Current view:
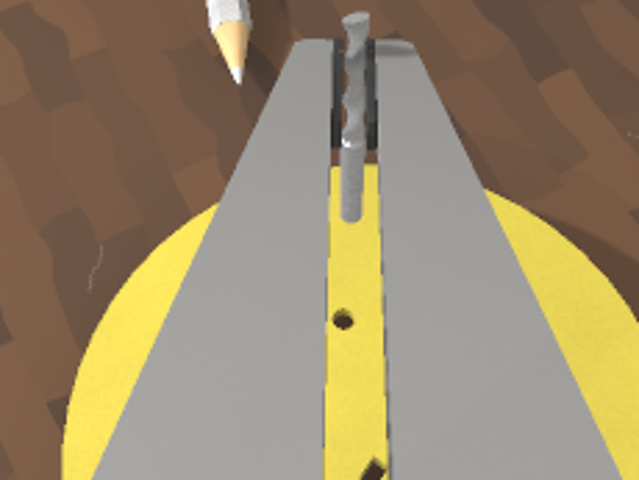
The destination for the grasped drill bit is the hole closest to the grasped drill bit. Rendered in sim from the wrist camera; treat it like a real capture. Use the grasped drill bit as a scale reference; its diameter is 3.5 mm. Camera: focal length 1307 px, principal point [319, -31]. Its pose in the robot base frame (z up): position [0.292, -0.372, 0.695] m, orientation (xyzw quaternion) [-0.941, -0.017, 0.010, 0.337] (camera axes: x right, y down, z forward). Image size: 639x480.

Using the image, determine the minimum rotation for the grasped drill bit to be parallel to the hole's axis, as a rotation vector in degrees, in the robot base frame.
[0, 0, 0]

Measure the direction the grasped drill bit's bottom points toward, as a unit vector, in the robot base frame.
[0.00, 0.00, -1.00]

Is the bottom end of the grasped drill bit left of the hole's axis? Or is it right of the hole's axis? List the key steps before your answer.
Bottom at [351, 214], hole at [343, 319]
Gap along the axis ≈ 42.9 mm
Pushed straight in, it lands at [348, 330]
Its miss has a component of 4.8 px right
Scale that way ≈ 5.52 px/mm
Offset = 4.8 / 5.52 = 0.9 mm
Answer: right

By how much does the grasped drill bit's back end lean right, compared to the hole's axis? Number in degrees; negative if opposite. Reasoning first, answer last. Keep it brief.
Bottom at [351, 214]
50 mm back along its center line: [356, 20]
If it were straight, that would be at [356, 20]
The difference has a component of 0.0 px left
At about 7.97 px/mm, that's 0.0 / 7.97 = 0.0 mm
Its back end leans asin(0.0 / 50) = 0° that way
Answer: 0

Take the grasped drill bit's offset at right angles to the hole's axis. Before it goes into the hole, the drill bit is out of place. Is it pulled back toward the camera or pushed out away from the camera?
Pulled back

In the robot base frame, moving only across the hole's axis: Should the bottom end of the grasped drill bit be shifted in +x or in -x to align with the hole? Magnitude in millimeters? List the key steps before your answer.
Move right ≈ -0.9 mm, along [1.00, 0.01, 0.00]
Move away from the camera ≈ 2.2 mm, along [-0.01, 1.00, 0.00]
x: -0.9 × 1.0 + 2.2 × -0.01 = -0.9 mm
Answer: -x, 0.9 mm

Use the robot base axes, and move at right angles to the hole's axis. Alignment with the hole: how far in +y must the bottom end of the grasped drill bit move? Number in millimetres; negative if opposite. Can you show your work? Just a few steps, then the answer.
Move right ≈ -0.9 mm, along [1.00, 0.01, 0.00]
Move away from the camera ≈ 2.2 mm, along [-0.01, 1.00, 0.00]
y: -0.9 × 0.01 + 2.2 × 1.0 = 2.2 mm
Answer: 2.2

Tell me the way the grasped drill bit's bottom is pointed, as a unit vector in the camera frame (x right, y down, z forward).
[0.01, 0.63, 0.77]

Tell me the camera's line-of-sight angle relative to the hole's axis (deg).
24 deg

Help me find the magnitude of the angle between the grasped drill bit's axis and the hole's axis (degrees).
0 deg
